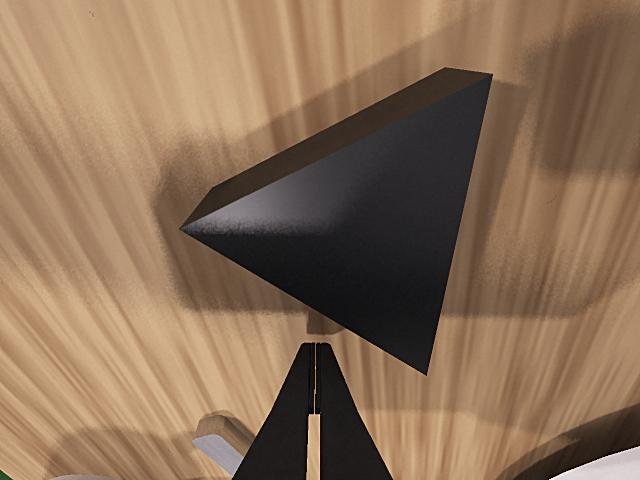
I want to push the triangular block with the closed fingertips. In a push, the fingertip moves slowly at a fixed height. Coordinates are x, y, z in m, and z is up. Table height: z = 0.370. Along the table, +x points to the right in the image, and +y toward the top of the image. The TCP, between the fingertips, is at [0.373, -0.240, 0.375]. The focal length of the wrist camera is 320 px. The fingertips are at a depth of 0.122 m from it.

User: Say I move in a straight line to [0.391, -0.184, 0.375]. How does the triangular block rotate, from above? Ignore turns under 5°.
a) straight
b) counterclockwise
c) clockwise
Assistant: b

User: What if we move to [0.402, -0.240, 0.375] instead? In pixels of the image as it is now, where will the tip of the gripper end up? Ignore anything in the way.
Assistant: [391, 346]

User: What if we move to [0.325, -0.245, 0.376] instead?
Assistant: [191, 355]
